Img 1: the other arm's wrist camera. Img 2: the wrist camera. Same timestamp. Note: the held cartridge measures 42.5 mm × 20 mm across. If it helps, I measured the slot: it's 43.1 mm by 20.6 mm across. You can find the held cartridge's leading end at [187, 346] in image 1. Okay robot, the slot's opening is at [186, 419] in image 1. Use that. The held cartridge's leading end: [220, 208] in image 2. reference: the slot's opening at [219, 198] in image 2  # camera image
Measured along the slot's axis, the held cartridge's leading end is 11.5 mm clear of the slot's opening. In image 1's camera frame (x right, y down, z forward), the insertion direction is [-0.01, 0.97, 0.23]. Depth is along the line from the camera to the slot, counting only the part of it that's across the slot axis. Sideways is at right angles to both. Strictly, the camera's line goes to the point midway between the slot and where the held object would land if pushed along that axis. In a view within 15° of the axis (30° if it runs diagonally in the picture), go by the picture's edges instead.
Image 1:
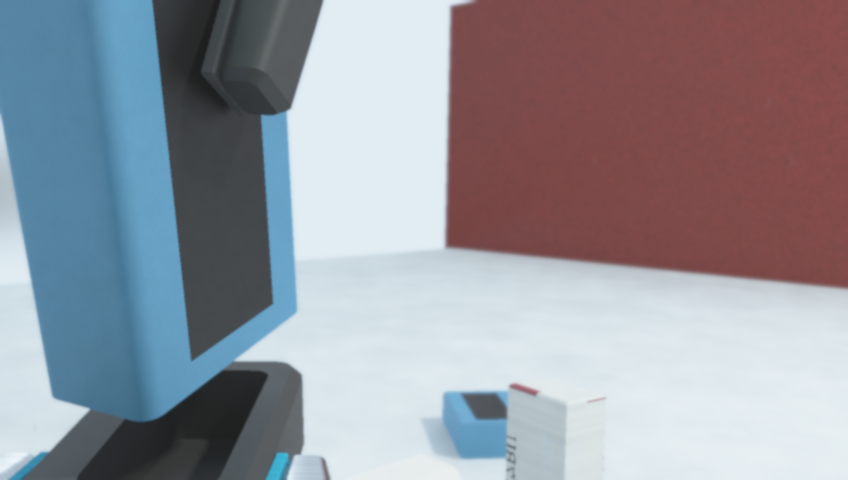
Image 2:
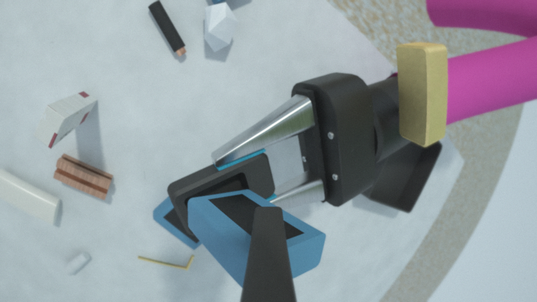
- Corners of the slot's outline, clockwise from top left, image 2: [182, 199], [244, 170], [251, 196], [194, 224]
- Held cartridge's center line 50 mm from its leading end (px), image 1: [154, 41]
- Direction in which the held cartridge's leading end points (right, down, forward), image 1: [-0.01, 0.94, 0.35]
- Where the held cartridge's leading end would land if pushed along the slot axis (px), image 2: [214, 200]
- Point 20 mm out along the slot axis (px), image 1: [179, 304]

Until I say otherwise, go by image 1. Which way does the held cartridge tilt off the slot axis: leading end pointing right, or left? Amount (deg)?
Right, 2.3°

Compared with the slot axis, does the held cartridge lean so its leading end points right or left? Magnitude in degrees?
Right, 2.3°

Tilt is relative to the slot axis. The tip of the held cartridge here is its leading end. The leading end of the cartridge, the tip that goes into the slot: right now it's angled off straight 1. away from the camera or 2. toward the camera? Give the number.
1

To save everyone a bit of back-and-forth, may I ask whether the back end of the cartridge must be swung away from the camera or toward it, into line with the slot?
Away
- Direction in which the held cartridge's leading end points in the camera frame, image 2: [-0.61, -0.22, 0.76]

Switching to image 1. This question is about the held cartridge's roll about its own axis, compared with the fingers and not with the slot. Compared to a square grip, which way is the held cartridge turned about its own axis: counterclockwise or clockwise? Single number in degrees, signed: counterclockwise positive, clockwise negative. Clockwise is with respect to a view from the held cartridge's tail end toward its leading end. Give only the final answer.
-7.2

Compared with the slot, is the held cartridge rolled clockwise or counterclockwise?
Clockwise

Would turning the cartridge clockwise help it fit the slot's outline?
No.
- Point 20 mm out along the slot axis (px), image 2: [231, 212]
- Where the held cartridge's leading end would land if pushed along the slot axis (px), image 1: [191, 410]

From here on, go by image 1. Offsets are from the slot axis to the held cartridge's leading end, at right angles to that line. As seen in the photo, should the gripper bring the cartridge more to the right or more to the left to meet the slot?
It should bring it more to the left.

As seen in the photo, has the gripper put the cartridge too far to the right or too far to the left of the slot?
It has put it too far to the right.

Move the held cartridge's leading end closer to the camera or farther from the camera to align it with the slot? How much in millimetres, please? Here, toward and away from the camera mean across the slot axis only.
Closer, 3.3 mm

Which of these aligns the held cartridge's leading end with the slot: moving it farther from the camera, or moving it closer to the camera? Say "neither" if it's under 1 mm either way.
Closer

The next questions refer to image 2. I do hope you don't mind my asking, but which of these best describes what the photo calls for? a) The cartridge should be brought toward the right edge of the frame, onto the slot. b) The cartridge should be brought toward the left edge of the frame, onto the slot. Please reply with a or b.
a

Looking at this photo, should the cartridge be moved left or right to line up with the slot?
It should be moved right.
